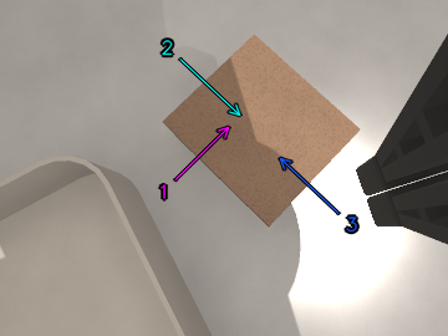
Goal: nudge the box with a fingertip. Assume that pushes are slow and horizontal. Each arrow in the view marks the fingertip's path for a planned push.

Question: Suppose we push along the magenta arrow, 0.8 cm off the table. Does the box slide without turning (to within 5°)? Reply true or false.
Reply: false
